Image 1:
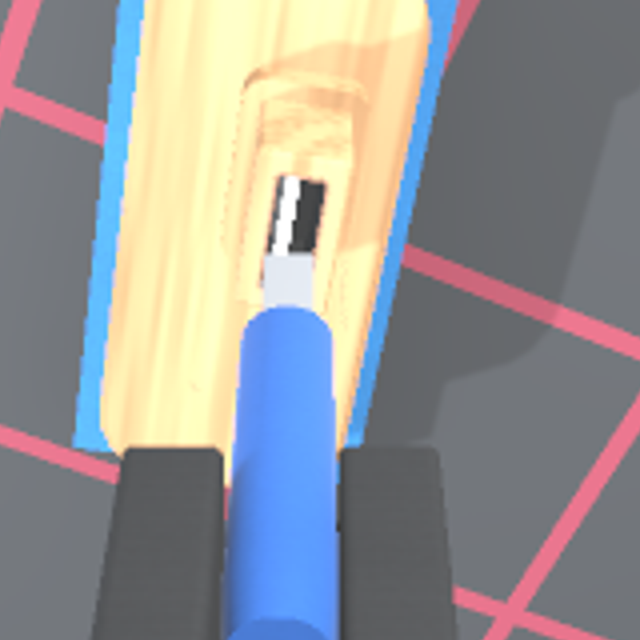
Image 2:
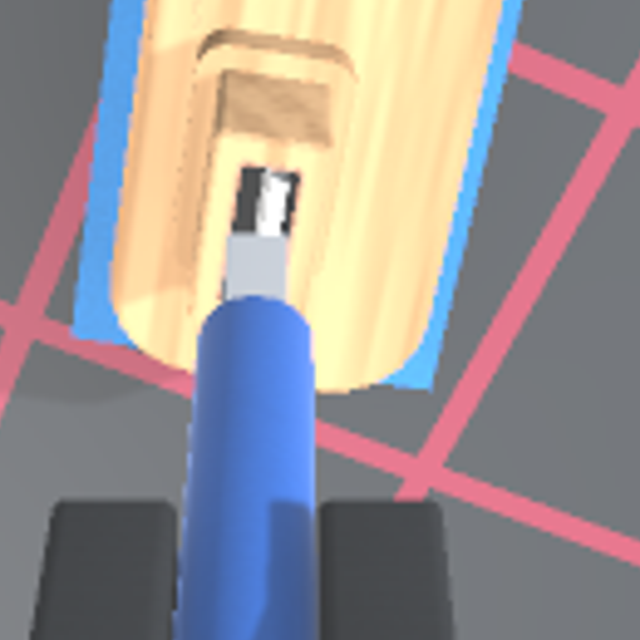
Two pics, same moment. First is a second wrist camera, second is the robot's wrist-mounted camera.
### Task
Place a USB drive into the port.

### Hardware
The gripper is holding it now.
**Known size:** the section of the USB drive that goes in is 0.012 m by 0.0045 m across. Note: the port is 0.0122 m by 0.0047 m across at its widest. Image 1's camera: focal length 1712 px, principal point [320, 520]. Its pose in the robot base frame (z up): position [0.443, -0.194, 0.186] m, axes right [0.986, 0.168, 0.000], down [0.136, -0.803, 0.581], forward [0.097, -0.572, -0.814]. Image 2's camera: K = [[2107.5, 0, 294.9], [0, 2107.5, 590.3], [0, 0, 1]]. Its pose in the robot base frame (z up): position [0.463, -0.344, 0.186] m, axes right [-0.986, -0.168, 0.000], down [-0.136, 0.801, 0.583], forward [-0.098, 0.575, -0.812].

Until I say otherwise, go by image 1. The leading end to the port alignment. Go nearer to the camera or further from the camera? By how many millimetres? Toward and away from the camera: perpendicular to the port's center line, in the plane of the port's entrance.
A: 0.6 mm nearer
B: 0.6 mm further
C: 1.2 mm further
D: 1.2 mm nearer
D

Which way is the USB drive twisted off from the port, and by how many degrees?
Counterclockwise, 9.6°

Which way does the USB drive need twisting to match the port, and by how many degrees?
Clockwise, 9.6°
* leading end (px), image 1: [289, 312]
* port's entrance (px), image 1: [292, 236]
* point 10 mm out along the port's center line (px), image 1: [291, 283]
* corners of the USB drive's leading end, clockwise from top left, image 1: [264, 253], [313, 253], [314, 368], [266, 368]
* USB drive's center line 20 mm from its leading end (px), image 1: [286, 427]
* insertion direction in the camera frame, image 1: [0.00, -0.58, 0.81]
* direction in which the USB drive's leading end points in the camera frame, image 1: [0.00, -0.58, 0.82]
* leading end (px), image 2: [258, 304]
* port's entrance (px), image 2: [259, 238]
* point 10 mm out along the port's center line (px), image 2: [257, 297]
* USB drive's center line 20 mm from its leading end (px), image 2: [254, 446]
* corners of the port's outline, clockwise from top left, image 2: [241, 163], [301, 173], [276, 309], [218, 301]
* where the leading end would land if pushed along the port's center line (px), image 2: [260, 225]
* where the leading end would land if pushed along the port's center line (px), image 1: [291, 247]
